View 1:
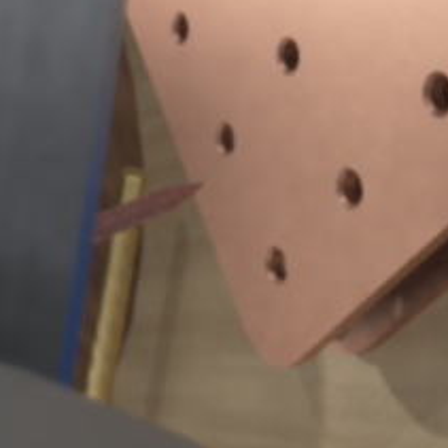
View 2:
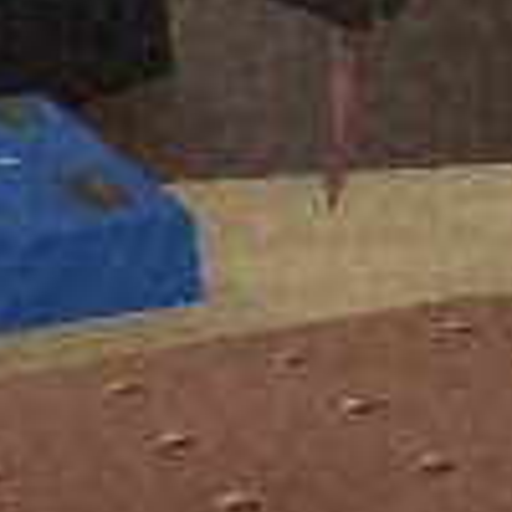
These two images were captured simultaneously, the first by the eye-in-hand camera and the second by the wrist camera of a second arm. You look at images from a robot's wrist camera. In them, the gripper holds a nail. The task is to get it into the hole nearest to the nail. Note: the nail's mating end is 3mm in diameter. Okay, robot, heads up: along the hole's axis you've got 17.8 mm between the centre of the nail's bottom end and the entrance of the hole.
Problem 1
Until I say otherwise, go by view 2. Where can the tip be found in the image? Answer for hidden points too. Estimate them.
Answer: (332, 210)

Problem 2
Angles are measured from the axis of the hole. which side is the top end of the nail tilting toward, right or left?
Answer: right

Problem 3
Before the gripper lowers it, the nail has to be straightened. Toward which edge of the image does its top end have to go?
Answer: Left

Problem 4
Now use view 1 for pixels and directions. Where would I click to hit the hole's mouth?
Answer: (349, 188)

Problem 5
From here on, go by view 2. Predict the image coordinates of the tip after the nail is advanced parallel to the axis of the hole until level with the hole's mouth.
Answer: (343, 361)

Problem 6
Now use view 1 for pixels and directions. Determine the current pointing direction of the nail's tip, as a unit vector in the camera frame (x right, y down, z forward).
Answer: [0.87, -0.30, 0.39]

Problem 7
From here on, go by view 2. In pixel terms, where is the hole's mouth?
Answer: (298, 356)

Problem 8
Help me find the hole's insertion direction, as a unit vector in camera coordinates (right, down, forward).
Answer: [0.08, 0.97, 0.24]

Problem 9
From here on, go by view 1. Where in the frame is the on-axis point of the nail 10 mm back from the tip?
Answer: (130, 214)

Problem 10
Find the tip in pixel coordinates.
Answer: (201, 184)

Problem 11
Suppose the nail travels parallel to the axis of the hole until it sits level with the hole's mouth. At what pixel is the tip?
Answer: (320, 173)

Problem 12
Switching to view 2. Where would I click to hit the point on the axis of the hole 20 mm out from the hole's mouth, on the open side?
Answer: (285, 188)

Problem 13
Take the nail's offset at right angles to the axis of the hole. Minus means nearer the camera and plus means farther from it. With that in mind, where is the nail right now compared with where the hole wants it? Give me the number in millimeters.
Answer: -3.1 mm

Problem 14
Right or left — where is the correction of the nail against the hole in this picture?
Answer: Left

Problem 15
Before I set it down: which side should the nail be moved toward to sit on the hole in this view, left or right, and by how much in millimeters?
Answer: Left, 5.1 millimeters

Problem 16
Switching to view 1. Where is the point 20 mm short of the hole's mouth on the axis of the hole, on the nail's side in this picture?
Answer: (212, 202)

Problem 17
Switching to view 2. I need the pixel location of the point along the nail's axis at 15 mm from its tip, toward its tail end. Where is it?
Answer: (341, 77)

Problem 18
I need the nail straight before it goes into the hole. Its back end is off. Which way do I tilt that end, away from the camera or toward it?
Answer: Toward the camera.

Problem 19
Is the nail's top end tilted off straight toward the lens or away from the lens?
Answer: Away from the lens, 15 degrees.
